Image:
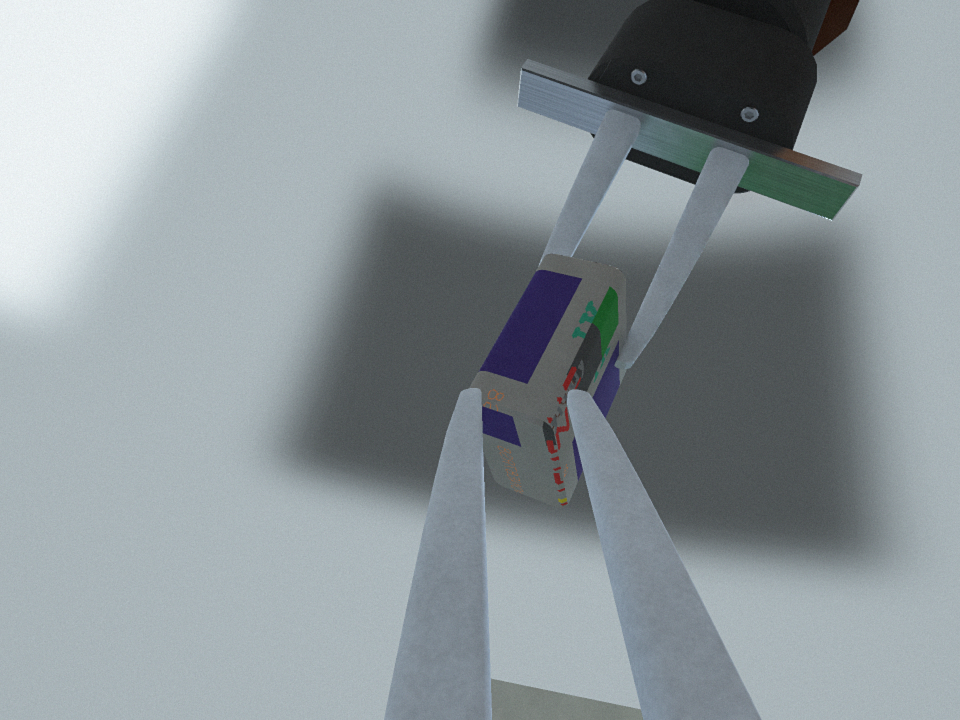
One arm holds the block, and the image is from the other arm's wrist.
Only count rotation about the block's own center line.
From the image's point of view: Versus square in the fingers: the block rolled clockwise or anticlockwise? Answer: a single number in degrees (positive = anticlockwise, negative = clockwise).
14
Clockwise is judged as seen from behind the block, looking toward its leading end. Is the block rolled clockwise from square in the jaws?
Yes
